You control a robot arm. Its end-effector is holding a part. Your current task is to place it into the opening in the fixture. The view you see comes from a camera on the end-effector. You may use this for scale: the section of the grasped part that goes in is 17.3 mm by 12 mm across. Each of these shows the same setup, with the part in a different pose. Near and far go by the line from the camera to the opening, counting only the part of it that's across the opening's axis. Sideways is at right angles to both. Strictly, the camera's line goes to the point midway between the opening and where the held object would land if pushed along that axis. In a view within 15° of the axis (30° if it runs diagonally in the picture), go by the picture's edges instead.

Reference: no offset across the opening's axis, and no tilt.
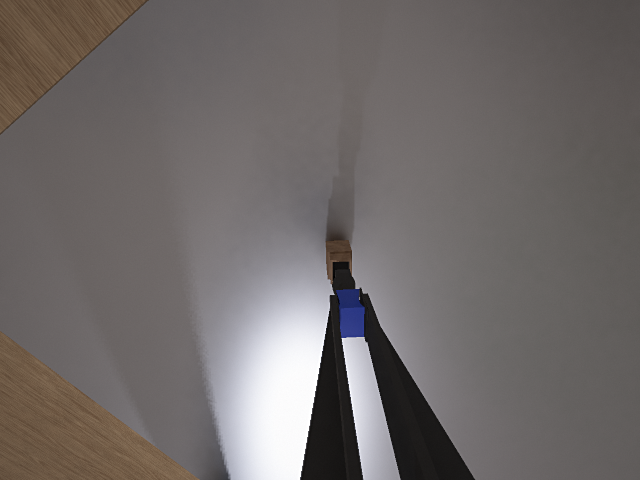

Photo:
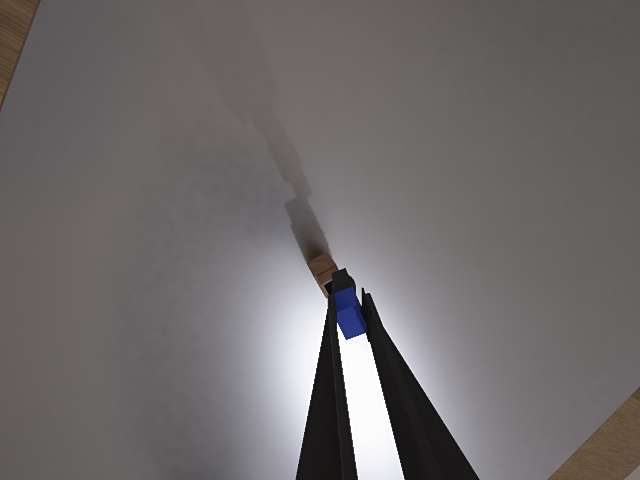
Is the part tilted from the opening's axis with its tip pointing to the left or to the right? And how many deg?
Right, 11.9°
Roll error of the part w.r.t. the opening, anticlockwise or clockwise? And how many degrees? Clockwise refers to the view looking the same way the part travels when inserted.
Clockwise, 1.7°
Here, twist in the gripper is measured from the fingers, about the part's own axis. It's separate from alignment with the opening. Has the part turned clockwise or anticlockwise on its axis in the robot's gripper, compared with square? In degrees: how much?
Anticlockwise, 21.6°
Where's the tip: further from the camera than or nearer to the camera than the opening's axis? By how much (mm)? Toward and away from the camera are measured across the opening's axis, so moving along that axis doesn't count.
Nearer, 7 mm
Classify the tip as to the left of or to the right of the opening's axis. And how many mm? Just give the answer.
Right, 10 mm
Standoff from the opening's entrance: 2 mm

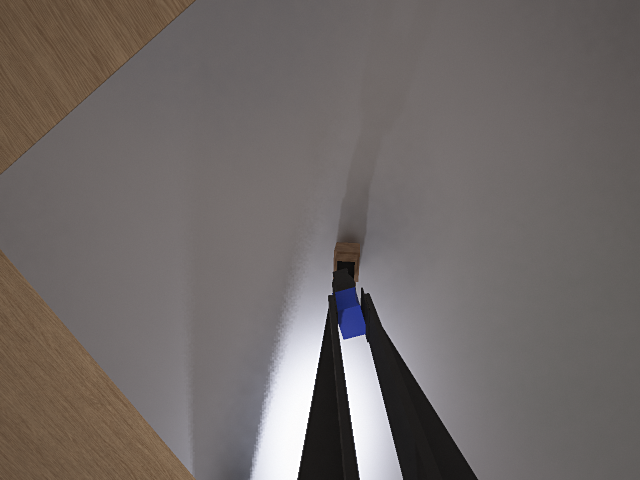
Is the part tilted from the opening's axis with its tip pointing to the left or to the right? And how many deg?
Left, 10.0°
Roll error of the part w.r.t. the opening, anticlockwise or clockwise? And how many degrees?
Anticlockwise, 16.9°
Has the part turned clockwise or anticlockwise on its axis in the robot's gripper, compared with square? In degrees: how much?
Anticlockwise, 14.5°
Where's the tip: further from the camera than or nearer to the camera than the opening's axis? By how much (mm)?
Further, 5 mm
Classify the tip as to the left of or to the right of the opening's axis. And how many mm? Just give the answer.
Left, 2 mm
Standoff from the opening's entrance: 2 mm

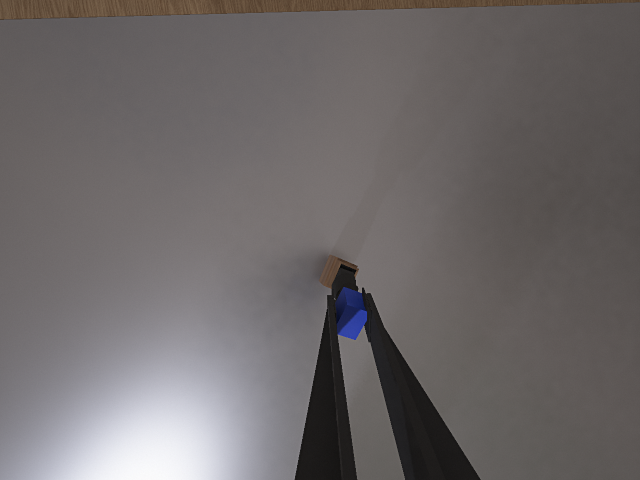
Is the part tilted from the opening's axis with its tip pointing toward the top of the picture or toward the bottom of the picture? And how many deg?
Up, 21.2°
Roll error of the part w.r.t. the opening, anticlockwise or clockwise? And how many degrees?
Anticlockwise, 2.4°
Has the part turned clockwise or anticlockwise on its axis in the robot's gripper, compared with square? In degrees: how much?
Clockwise, 24.7°
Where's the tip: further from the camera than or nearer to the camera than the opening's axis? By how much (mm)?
Nearer, 2 mm
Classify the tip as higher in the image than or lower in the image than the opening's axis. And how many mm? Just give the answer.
Lower, 1 mm
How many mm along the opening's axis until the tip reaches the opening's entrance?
Hard to tell at this size: roughly 0 to 24 mm. A closer look would help.

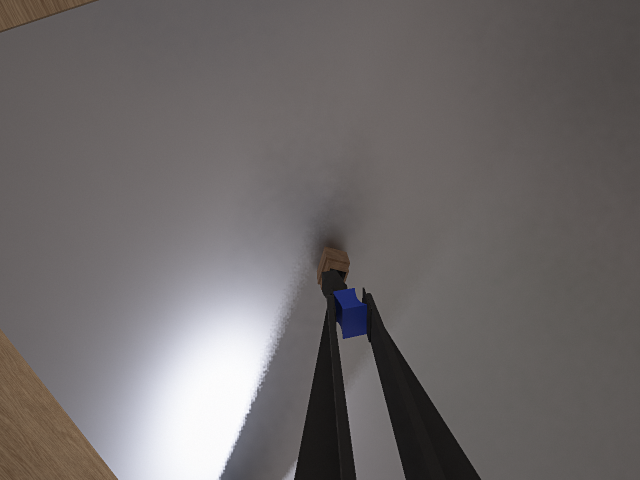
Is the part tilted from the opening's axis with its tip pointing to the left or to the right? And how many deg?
Left, 12.8°
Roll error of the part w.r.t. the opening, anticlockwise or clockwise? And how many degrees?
Anticlockwise, 18.2°
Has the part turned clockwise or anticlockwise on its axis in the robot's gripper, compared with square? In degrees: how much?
Clockwise, 0.2°
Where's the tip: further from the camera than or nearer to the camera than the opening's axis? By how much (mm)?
Nearer, 6 mm
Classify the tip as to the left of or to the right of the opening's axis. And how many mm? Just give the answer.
Left, 5 mm
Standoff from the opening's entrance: 8 mm

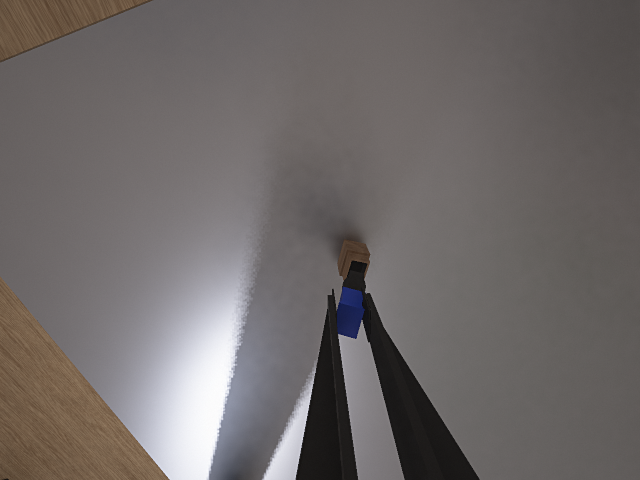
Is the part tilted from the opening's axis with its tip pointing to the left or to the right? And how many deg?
Right, 11.3°
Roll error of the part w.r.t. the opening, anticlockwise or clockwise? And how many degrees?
Anticlockwise, 2.9°
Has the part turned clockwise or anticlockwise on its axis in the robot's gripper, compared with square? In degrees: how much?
Clockwise, 12.9°
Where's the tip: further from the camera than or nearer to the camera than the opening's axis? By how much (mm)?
Nearer, 3 mm
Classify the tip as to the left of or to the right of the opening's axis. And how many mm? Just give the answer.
Left, 3 mm
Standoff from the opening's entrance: 20 mm

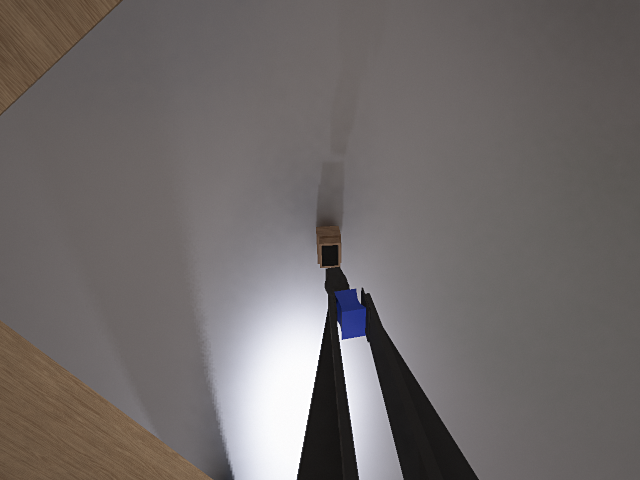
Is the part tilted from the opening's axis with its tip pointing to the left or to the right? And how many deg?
Left, 9.4°
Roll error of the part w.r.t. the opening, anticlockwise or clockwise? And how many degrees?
Clockwise, 0.3°
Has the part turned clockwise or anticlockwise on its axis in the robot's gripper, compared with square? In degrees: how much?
Clockwise, 0.4°
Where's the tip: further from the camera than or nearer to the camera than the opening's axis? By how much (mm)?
Further, 9 mm
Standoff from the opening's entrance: 21 mm

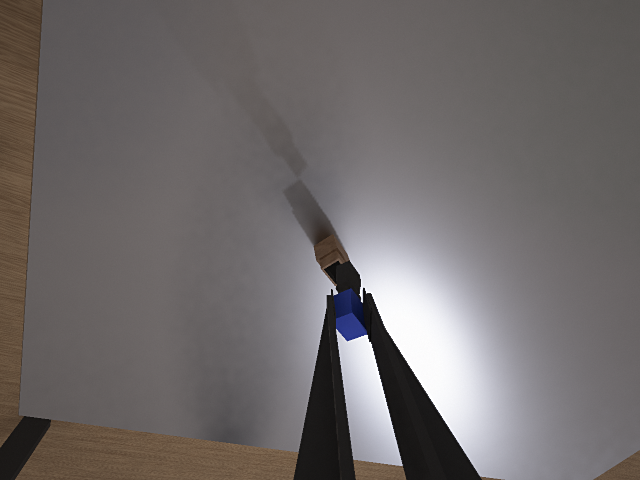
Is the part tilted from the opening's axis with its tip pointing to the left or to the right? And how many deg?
Right, 11.0°
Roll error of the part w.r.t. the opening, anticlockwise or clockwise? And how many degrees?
Clockwise, 0.5°
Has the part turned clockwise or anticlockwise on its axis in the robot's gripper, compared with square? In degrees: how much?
Anticlockwise, 30.9°
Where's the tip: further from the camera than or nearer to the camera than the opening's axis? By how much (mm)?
Nearer, 8 mm
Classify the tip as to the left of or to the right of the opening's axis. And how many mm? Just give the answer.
Right, 10 mm
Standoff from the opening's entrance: 11 mm
